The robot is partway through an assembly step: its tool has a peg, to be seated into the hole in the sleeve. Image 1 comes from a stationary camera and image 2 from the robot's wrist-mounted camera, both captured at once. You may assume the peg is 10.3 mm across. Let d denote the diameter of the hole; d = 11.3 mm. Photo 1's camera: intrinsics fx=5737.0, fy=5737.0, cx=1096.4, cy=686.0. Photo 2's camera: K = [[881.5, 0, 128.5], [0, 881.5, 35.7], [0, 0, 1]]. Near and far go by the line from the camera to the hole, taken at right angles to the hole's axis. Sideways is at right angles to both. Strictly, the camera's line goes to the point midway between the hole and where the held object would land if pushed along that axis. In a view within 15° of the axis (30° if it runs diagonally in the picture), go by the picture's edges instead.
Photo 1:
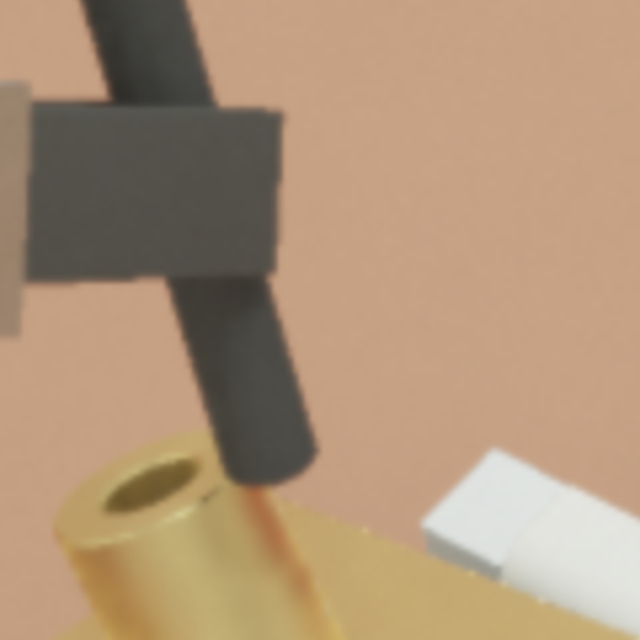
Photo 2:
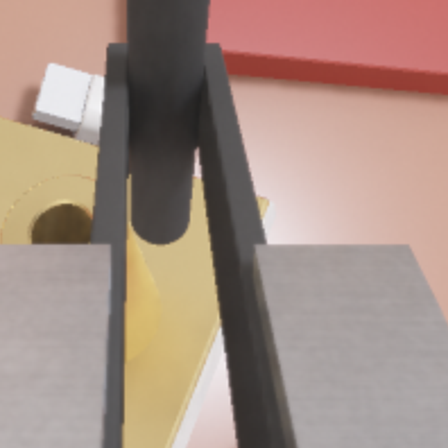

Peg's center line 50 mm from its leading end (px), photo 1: x=146, y=46
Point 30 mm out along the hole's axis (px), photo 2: x=9, y=141
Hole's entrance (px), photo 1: x=149, y=483
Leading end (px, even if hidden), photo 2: x=159, y=219
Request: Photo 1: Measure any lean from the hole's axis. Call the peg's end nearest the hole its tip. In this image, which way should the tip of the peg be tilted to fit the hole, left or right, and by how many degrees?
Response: Right, 7.9 degrees
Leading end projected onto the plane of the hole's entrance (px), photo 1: x=276, y=474
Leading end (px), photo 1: x=272, y=466
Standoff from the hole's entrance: 1.0 mm
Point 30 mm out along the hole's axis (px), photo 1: x=29, y=241
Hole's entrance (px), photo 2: x=60, y=230
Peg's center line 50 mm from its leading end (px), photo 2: x=166, y=36
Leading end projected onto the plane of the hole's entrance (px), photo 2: x=160, y=222
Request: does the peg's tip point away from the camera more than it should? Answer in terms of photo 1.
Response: yes
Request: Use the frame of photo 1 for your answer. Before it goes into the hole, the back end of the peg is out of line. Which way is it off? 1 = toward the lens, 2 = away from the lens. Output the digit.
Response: 1
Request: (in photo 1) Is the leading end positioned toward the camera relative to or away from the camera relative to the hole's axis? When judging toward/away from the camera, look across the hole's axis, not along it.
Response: Toward
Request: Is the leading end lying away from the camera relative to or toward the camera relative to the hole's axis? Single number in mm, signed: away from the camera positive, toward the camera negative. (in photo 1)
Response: -13.1
